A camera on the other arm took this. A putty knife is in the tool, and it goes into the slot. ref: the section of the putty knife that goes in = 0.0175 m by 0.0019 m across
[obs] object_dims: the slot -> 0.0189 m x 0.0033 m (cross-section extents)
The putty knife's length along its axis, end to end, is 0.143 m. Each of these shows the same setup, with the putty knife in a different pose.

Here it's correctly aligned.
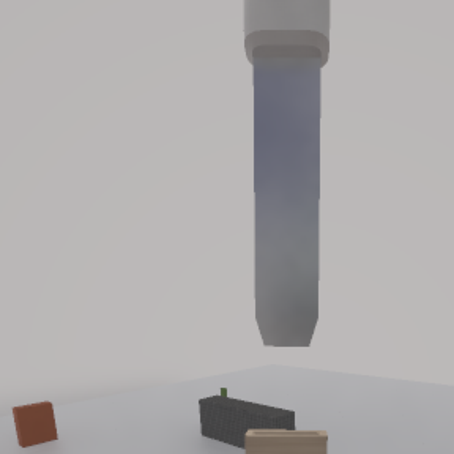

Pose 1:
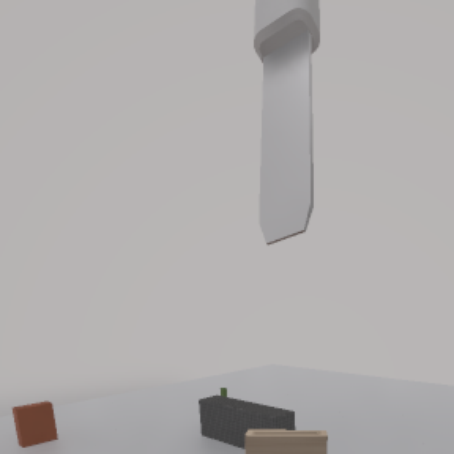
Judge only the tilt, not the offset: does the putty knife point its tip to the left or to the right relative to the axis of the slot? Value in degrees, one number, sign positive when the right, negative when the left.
0

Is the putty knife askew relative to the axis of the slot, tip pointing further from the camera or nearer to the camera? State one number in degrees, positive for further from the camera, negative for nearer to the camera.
-22

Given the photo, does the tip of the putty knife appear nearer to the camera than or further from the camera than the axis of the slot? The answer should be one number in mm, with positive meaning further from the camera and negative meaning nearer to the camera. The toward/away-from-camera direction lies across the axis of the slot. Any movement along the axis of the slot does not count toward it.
4.8

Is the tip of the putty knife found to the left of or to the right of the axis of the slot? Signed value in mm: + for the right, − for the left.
-0.4
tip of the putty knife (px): (285, 237)
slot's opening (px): (286, 432)
